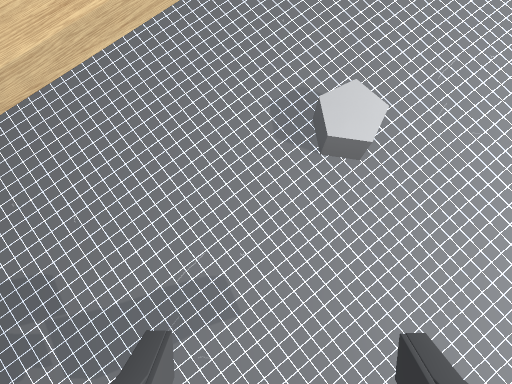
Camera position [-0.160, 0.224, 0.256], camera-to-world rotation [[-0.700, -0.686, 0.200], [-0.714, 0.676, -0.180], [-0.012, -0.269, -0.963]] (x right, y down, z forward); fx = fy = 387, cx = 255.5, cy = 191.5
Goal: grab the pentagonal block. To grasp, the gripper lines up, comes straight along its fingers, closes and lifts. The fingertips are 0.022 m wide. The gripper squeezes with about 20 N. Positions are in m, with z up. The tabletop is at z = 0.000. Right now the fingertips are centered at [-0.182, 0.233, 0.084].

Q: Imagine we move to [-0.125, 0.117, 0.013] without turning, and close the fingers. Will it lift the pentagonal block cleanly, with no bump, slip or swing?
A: Yes

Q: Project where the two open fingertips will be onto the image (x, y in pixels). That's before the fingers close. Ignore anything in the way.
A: [269, 146] and [407, 146]
